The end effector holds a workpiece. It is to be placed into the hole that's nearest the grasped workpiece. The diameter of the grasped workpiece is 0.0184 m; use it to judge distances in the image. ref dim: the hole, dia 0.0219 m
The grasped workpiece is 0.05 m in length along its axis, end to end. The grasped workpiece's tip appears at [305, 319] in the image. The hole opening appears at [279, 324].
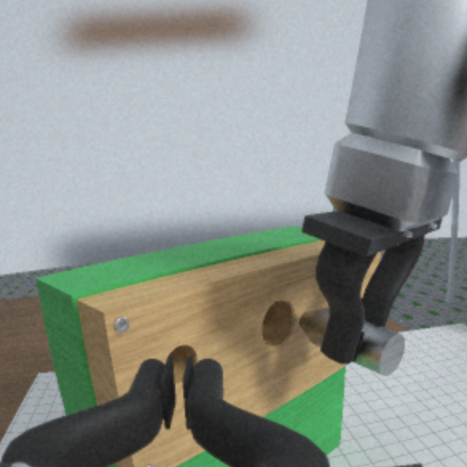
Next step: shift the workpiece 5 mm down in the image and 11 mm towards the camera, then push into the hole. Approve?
Not yet. Tilt the workpiece's back end 5° up in the image and 5° away from the camera, pivoting on its tip. Then make that move, and slide it straight in.
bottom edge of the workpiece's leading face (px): [302, 328]
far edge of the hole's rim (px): [292, 327]
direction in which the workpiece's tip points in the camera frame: [-0.63, -0.27, 0.73]
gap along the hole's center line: 6 mm
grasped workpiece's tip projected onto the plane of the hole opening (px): [296, 317]
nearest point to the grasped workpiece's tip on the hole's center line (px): [289, 326]
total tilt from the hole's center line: 7°
